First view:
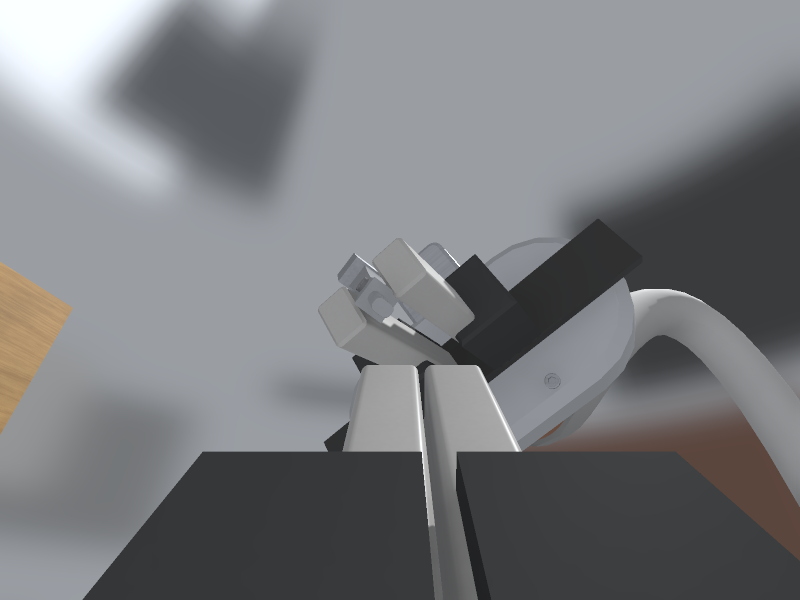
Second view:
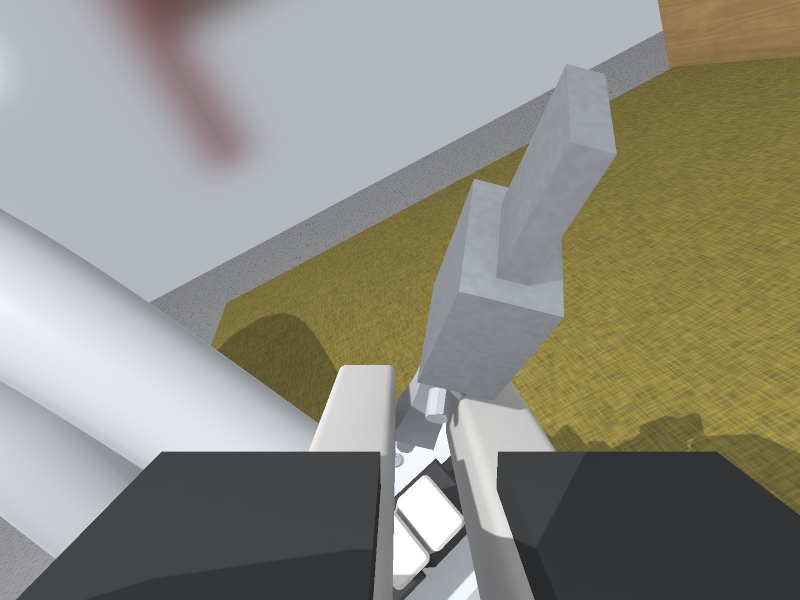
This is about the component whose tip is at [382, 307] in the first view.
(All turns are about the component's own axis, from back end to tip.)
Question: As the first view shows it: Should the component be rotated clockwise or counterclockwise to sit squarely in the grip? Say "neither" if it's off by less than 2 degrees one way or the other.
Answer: clockwise
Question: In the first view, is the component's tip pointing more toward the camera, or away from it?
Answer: toward
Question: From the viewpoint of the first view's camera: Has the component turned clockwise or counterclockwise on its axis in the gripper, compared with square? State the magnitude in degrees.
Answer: counterclockwise, 10 degrees
